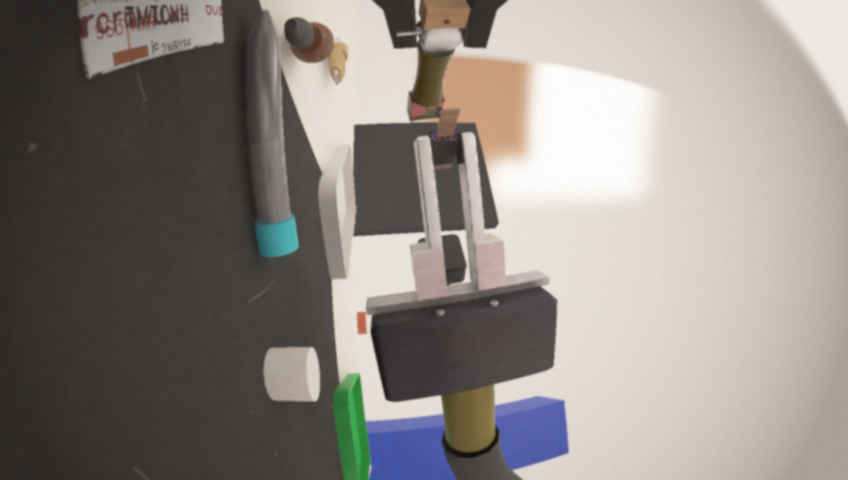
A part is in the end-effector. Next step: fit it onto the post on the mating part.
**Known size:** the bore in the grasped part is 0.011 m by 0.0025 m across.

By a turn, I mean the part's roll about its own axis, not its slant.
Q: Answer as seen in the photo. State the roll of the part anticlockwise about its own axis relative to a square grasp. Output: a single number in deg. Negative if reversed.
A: 13.0
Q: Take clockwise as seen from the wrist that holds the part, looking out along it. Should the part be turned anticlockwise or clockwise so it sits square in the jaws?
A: Clockwise
